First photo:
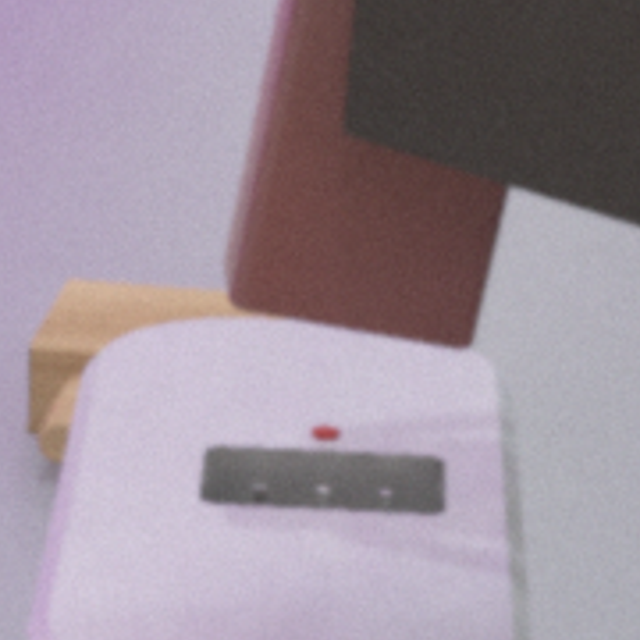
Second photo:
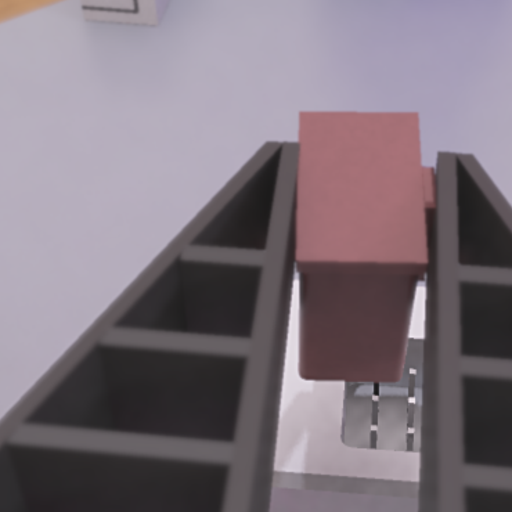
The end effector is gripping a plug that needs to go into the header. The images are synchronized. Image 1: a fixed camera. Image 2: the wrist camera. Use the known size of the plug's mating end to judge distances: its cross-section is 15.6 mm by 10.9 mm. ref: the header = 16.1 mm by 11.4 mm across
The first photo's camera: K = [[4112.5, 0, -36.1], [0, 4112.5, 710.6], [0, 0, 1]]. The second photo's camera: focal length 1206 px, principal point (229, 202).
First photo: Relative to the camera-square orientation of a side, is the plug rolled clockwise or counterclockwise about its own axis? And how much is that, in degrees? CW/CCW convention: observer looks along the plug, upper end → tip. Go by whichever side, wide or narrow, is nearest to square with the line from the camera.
7° counterclockwise

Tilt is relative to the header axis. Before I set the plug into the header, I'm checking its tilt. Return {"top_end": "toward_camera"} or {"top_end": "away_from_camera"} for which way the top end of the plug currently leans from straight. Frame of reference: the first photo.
{"top_end": "away_from_camera"}

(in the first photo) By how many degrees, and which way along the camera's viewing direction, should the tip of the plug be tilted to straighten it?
3° away from the camera

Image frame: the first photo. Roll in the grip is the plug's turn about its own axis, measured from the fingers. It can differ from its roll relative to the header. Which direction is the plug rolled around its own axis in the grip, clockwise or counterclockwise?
Counterclockwise

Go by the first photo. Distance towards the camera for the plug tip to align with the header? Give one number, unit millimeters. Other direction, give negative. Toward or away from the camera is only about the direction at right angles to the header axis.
-5.2

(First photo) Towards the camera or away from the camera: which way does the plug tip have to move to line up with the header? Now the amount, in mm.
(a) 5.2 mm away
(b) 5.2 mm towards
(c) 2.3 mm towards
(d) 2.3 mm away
a

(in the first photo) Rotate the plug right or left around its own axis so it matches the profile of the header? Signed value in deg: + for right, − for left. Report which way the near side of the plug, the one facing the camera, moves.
-4

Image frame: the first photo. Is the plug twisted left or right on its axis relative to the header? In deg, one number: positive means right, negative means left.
4

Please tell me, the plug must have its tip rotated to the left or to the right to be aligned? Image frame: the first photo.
To the right.

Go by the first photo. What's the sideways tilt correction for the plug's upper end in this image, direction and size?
Left, 9°
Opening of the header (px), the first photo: (323, 479)
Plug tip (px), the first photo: (345, 307)
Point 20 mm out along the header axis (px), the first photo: (339, 186)
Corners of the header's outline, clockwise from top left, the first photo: (204, 444), (445, 455), (447, 516), (197, 503)
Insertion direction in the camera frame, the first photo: [-0.02, 0.92, 0.40]
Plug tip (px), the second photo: (349, 318)
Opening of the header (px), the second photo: (394, 391)
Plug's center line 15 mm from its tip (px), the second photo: (355, 239)
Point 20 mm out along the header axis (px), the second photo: (400, 275)
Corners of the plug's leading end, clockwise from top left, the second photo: (299, 256), (397, 258), (402, 384), (297, 381)
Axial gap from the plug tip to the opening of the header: 13.6 mm
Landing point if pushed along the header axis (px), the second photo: (348, 393)
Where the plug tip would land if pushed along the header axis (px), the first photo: (333, 507)

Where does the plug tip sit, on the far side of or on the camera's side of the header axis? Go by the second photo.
Camera's side

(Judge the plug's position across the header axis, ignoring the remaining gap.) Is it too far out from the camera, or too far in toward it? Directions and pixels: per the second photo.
Too far in toward the camera, 0.6 mm.
